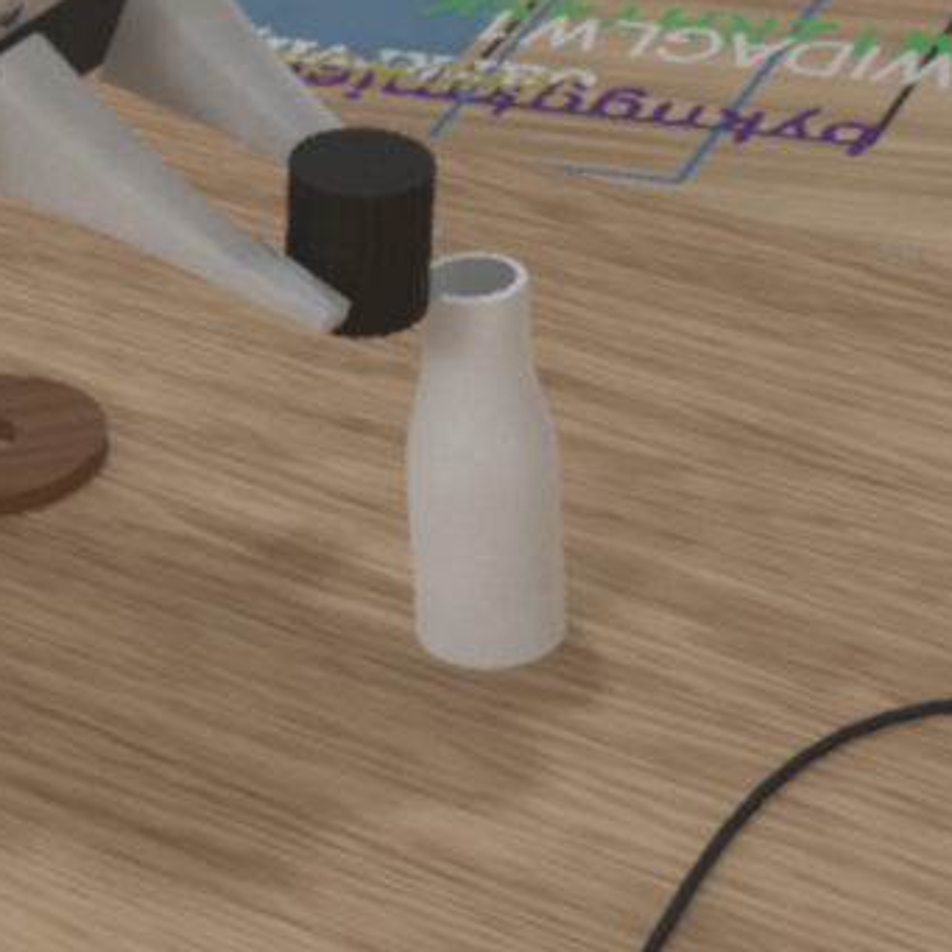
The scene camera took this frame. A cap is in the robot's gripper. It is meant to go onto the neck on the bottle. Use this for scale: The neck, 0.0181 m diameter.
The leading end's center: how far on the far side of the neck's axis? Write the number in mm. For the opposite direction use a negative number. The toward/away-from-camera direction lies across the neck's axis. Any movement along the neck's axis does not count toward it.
-11.6

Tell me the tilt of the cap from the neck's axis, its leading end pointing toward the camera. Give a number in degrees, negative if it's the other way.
-3

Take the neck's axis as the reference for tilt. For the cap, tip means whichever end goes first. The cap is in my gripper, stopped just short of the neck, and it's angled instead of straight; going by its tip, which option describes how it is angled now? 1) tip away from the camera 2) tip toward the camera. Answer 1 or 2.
1

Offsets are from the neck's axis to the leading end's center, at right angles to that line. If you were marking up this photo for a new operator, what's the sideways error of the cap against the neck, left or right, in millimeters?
Left, 19.0 mm

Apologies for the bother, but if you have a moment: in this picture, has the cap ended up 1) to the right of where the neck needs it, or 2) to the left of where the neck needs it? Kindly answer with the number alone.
2

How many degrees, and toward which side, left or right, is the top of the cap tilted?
5 degrees, right
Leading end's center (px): x=356, y=301
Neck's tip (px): x=472, y=276
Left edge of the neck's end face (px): x=417, y=280
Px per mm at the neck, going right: 6.1
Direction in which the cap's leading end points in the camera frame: [0.02, 0.87, 0.50]
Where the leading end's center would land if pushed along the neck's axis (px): x=357, y=316
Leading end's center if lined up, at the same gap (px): x=471, y=262
